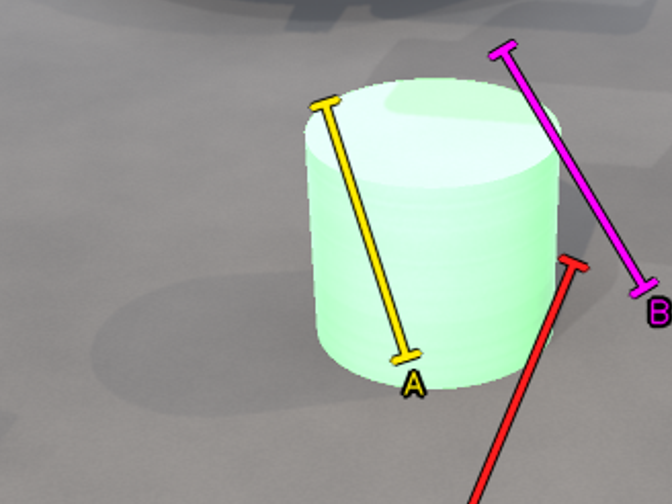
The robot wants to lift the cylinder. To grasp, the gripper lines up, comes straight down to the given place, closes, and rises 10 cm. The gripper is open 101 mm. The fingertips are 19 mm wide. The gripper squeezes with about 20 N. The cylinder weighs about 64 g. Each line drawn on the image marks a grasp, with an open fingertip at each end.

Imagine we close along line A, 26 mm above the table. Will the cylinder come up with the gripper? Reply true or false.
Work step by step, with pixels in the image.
Open fingertips: (325, 103) and (406, 357)
Way in: clear.
The fingers overlap it by 16 mm from their tips.
Width at the pads: 45 mm
Once gripped, the pads press on it about 15° from head-on.
Weight: about 64 g
Center of mass: (434, 229), 15 mm horizontally from the middle of where it's gripped
The pads can hold that.
Answer: true
